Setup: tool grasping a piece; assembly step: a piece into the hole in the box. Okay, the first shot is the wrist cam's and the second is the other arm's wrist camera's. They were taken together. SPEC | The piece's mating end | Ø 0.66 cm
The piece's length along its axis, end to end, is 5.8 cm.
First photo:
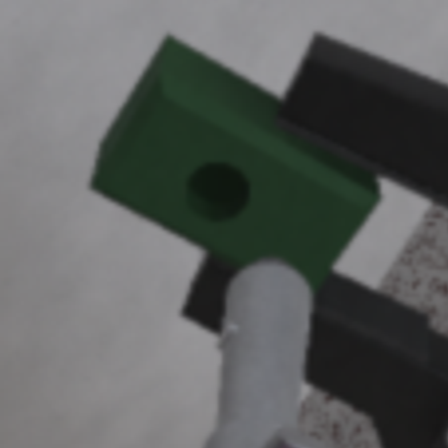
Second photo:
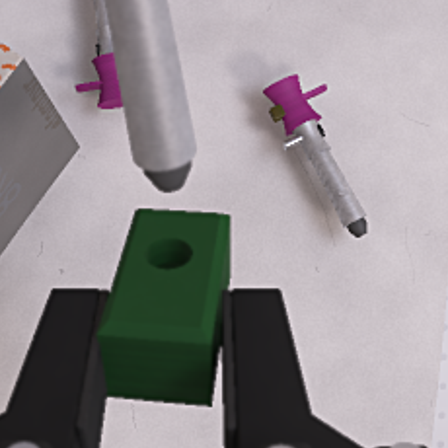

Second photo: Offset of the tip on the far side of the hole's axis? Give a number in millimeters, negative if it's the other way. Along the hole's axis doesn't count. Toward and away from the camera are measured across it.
-6.2
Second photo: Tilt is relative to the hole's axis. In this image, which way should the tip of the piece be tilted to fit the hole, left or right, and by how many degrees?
Left, 7 degrees
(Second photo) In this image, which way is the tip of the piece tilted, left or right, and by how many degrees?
Right, 7 degrees
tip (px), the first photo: (271, 272)
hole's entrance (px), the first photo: (217, 192)
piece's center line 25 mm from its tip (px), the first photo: (257, 419)
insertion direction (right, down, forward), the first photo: [-0.05, -0.57, 0.82]
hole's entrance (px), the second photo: (168, 253)
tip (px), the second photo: (170, 184)
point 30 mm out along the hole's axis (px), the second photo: (158, 82)
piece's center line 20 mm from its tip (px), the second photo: (145, 50)
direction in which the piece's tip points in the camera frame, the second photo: [0.13, 0.75, 0.65]
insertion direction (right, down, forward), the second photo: [0.01, 0.75, 0.66]
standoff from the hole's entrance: 17.6 mm
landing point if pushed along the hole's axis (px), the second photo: (175, 279)
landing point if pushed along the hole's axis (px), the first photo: (271, 202)
